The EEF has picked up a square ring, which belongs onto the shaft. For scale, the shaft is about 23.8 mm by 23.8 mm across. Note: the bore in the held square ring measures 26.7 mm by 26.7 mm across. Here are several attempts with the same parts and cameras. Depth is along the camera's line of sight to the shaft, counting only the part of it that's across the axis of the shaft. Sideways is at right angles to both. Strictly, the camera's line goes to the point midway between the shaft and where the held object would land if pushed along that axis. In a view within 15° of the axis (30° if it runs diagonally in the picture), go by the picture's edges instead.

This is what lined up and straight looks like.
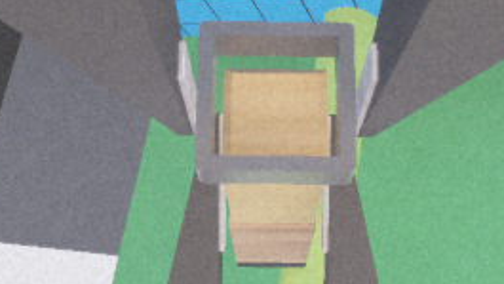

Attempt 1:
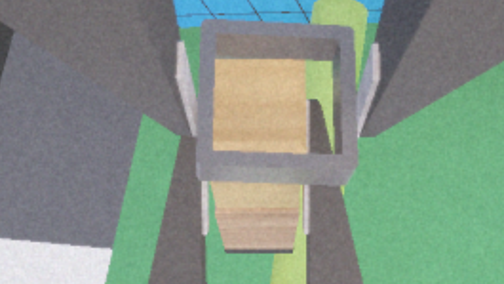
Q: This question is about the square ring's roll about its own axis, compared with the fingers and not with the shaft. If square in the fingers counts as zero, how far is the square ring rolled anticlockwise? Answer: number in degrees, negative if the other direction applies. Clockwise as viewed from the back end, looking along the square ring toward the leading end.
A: 0
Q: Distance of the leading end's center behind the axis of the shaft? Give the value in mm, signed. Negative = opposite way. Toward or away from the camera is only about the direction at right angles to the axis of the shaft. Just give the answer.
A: -4.5
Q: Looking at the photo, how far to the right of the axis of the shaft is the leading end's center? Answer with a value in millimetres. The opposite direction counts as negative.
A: 4.4
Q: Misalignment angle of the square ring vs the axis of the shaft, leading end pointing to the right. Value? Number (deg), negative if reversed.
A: -5
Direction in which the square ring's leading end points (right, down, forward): [-0.09, 0.30, 0.95]

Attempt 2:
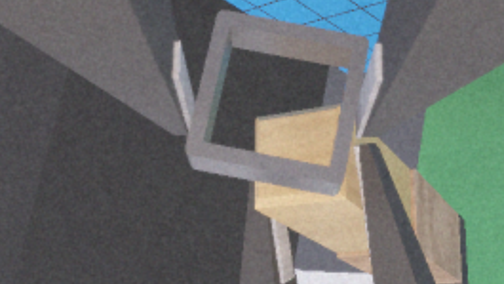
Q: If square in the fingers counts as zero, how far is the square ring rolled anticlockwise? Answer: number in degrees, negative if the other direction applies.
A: -11
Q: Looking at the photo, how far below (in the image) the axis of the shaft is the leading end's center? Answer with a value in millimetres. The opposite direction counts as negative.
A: -5.0
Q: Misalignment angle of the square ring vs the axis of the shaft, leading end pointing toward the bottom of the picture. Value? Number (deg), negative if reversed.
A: 16
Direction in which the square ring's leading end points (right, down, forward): [-0.01, 0.25, 0.97]
